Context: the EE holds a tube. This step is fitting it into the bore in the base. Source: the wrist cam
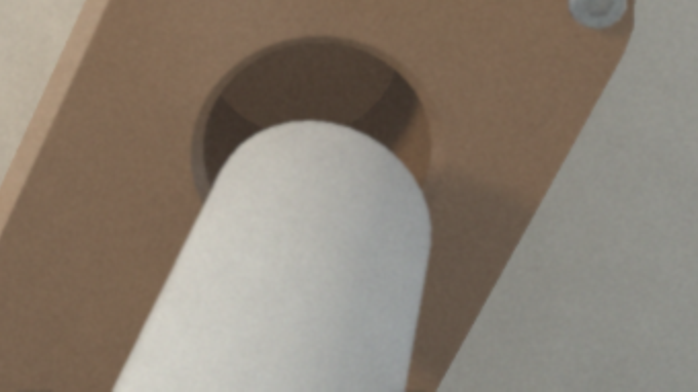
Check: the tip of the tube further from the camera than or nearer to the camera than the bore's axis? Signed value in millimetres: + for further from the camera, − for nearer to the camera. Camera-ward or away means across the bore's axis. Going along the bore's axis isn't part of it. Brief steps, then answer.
Tip at (319, 223), bore at (318, 155)
Gap along the axis ≈ 9.2 mm
Pushed straight in, it lands at (313, 176)
Its miss has a component of 20.1 px further from the camera
Scale that way ≈ 8.93 px/mm
Offset = 20.1 / 8.93 = 2.3 mm
So: 2.3

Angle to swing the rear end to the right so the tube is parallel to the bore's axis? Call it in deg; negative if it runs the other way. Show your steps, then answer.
Tip at (319, 223)
20 mm back along its center line: (278, 348)
If it were straight, that would be at (336, 351)
The difference has a component of 57.6 px to the left
At about 12.18 px/mm, that's 57.6 / 12.18 = 4.7 mm
Its rear end leans asin(4.7 / 20) = 14° that way, so its tip points to the right
So: 14
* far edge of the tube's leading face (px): (332, 321)
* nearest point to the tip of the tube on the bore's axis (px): (324, 201)
